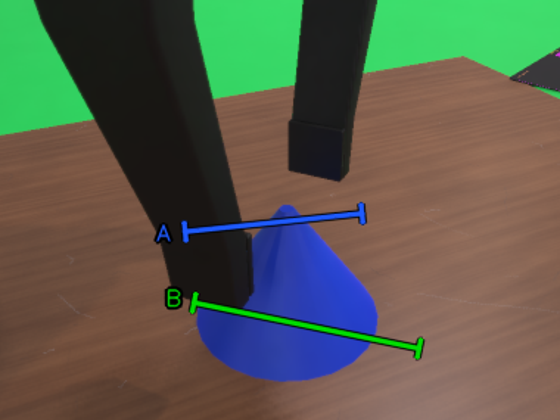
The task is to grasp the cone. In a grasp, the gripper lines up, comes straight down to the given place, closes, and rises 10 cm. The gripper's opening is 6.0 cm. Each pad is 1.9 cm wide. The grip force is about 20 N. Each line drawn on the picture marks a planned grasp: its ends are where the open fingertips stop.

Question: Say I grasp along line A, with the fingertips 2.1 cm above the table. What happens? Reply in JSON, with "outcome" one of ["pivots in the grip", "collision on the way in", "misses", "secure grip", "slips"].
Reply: {"outcome": "slips"}
